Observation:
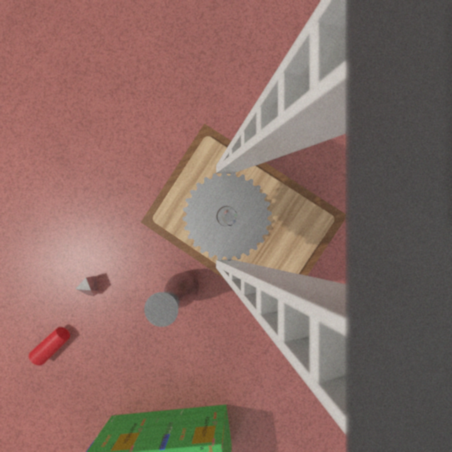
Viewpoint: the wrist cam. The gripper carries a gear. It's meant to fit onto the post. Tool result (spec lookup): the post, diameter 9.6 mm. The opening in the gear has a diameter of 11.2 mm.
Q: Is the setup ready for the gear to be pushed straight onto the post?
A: Yes. It's lined up and straight, so slide it straight on.
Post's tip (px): [229, 216]
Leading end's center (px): [227, 216]
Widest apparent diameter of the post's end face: 10 px
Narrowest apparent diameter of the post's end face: 10 px
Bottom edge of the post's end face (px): [229, 222]
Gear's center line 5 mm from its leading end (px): [227, 216]
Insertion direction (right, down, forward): [0.07, 0.00, 1.00]
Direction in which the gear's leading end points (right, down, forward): [0.07, 0.00, 1.00]

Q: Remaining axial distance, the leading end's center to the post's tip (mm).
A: Hard to tell from nearly end-on: roughly 11 to 31 mm. A look from the side would help.
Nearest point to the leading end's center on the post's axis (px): [227, 216]
